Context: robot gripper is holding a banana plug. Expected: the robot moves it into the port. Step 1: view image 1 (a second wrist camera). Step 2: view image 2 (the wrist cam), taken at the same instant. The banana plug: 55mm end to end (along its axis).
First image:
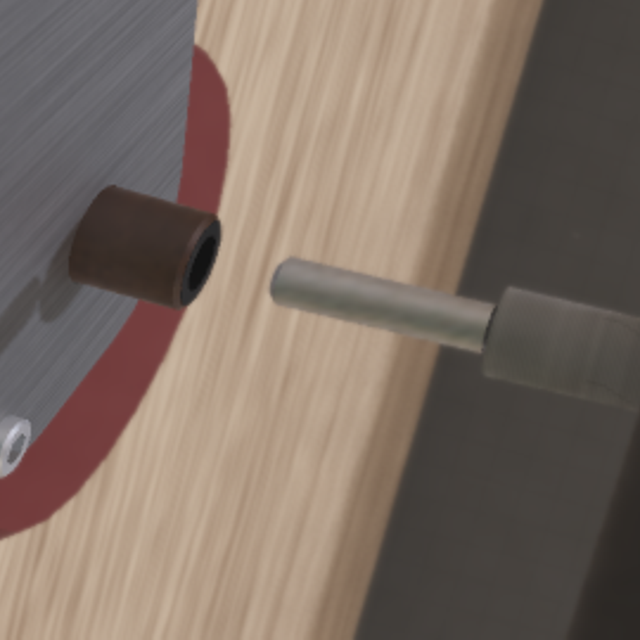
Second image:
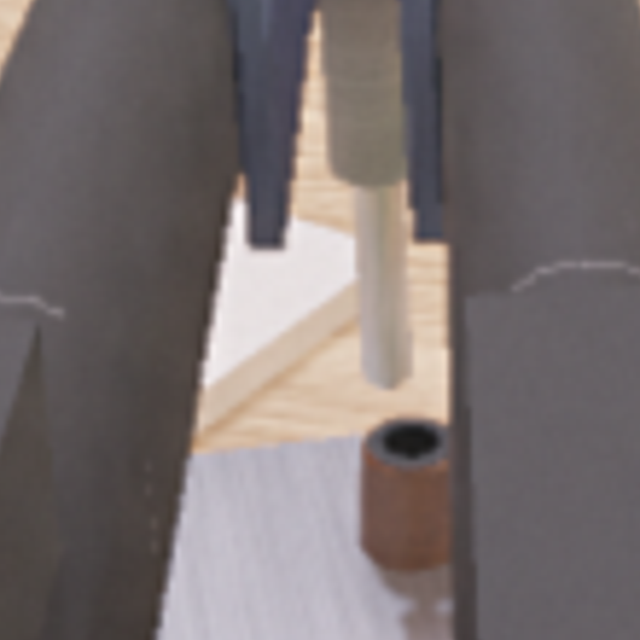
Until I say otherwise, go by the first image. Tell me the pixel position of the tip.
(276, 278)
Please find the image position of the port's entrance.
(201, 263)
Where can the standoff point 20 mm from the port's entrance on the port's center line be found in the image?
(441, 329)
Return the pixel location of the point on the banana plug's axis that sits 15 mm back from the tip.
(460, 322)
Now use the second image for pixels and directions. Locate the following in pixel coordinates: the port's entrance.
(411, 441)
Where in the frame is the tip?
(388, 379)
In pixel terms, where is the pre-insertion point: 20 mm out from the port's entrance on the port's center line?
(413, 205)
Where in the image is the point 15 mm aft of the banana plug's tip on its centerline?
(378, 201)
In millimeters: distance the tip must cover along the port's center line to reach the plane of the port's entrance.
6.7 mm
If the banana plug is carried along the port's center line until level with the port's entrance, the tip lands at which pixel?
(387, 458)
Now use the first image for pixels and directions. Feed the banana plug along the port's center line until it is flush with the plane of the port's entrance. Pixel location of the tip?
(193, 255)
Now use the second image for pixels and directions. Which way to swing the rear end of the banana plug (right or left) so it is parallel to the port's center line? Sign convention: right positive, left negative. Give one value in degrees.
3
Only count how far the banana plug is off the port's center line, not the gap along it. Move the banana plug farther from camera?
Yes
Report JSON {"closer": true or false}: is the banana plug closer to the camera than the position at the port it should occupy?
{"closer": true}
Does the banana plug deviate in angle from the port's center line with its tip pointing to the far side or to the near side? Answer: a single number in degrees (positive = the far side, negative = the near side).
1
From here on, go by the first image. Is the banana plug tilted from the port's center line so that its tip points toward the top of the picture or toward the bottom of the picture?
Down
